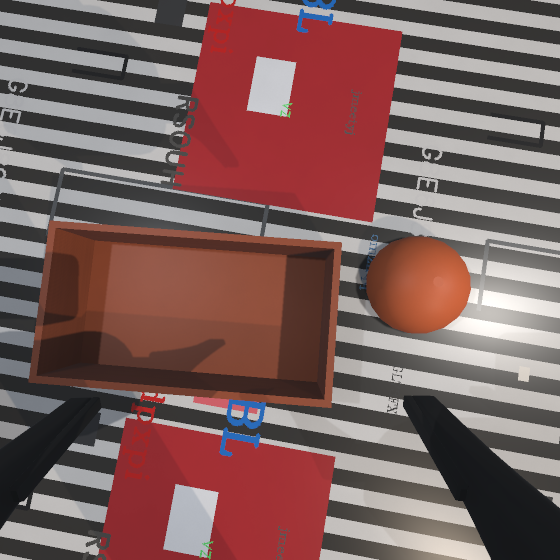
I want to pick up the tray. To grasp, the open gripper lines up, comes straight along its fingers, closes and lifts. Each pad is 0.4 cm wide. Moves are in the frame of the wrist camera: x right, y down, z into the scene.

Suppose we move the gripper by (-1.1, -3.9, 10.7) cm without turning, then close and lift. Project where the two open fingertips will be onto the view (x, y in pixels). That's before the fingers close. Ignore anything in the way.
(179, 277) and (320, 275)

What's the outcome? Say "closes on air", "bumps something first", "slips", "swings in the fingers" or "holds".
bumps something first
